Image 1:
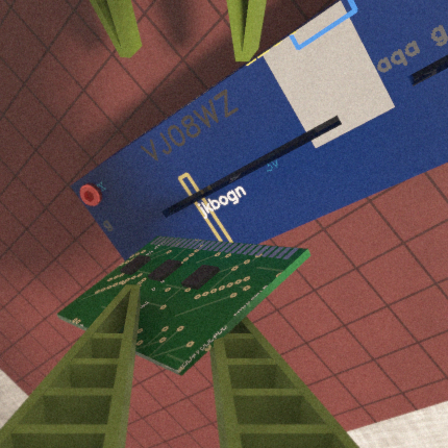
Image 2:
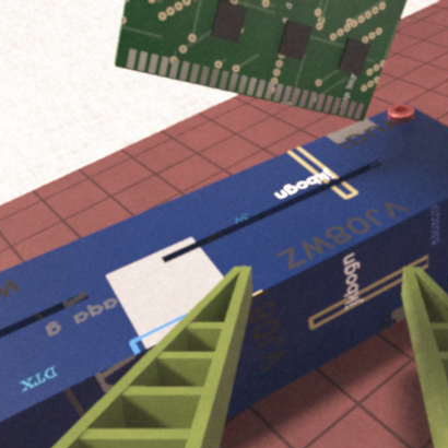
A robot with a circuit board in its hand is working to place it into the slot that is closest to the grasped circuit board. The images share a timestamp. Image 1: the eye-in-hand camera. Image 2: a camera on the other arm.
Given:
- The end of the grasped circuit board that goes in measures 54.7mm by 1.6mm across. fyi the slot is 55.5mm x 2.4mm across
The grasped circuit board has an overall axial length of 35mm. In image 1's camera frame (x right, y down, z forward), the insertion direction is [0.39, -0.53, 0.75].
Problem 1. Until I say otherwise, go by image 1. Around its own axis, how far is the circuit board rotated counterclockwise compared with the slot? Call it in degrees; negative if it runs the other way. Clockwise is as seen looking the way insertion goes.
-10
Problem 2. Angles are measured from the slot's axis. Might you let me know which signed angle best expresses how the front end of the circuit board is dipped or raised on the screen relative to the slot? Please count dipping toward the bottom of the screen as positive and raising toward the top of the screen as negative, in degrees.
-15°
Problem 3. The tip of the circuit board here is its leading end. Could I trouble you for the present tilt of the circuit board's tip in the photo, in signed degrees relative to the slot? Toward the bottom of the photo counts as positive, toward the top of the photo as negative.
-15°
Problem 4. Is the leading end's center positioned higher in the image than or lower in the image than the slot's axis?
lower
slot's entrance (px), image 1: [241, 172]
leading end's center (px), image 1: [221, 243]
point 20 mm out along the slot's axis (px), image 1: [214, 205]
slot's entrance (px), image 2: [278, 208]
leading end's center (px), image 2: [250, 96]
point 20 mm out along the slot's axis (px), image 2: [262, 128]
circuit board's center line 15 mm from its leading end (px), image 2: [270, 23]
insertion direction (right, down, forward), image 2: [0.10, 0.75, 0.66]
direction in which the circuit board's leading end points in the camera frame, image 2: [-0.32, 0.84, 0.43]
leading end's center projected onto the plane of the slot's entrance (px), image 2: [269, 189]
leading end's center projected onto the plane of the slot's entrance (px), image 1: [250, 200]
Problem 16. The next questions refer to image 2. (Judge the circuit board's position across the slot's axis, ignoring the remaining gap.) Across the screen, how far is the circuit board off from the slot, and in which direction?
1 mm to the left
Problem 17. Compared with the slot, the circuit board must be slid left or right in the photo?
Right
